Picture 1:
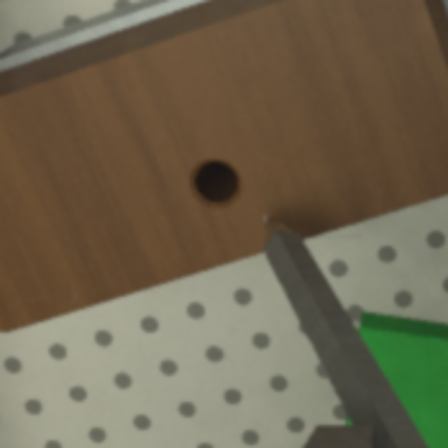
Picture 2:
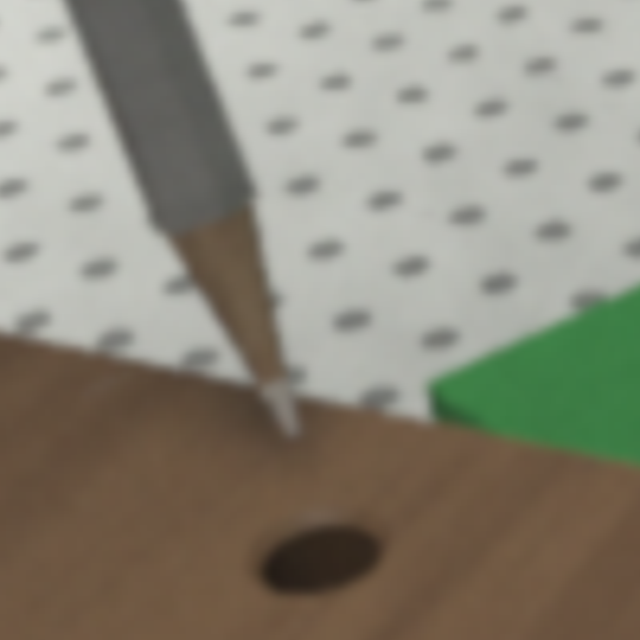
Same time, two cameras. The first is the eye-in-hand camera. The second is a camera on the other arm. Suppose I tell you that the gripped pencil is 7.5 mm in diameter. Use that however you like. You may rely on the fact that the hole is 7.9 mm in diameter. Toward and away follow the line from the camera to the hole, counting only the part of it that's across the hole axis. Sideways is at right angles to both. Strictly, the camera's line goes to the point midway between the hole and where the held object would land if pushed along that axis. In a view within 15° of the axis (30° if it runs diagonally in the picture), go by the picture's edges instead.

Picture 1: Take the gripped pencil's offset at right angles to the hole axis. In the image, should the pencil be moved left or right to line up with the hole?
Left

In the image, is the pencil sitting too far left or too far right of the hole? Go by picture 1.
Right

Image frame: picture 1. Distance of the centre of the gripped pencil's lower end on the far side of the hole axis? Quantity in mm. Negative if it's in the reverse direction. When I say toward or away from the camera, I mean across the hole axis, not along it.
0

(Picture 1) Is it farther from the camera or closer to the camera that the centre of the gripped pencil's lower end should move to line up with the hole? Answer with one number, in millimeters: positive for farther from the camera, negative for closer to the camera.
0

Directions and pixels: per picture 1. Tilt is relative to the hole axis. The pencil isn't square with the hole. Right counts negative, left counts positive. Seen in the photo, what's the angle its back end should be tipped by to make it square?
17°

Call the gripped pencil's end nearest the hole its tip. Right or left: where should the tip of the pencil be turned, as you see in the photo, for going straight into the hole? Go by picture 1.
right
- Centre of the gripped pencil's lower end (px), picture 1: (265, 216)
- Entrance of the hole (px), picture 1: (215, 183)
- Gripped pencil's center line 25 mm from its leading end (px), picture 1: (295, 268)
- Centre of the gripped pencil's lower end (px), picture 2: (293, 433)
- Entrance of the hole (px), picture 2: (318, 550)
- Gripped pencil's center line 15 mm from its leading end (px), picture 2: (214, 233)
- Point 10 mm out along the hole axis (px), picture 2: (292, 424)
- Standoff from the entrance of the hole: 3 mm
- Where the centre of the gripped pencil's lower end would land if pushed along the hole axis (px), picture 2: (300, 463)
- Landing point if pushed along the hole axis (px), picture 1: (268, 211)
